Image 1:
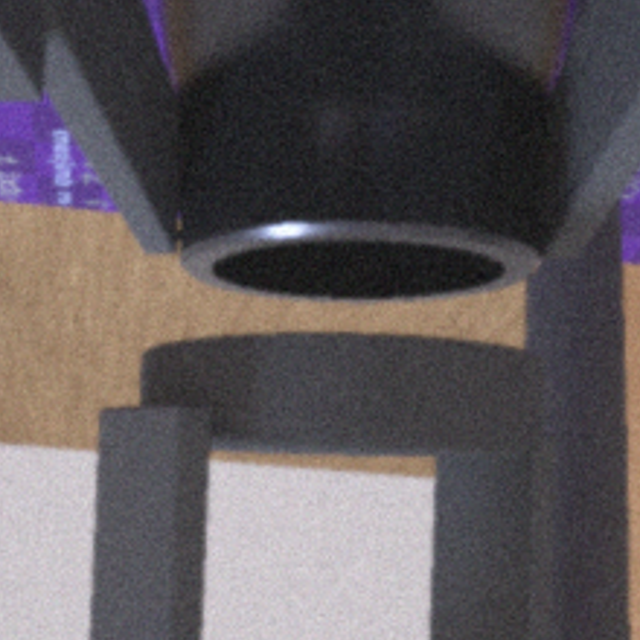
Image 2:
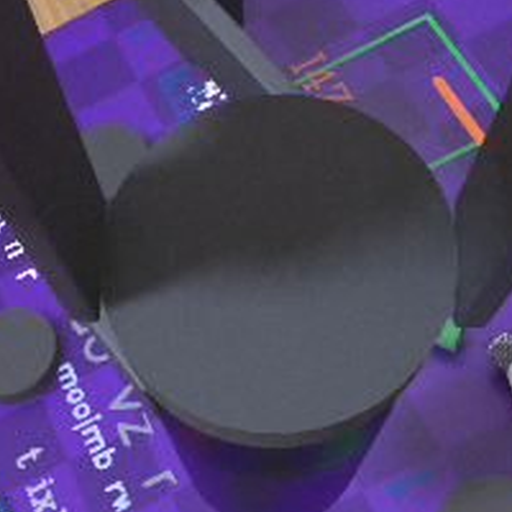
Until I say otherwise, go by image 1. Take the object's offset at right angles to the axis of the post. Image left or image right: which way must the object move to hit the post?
Image right

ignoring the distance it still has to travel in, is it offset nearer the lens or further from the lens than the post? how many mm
further from the lens, 2 mm

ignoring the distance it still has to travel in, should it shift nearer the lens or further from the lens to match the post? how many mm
nearer the lens, 2 mm
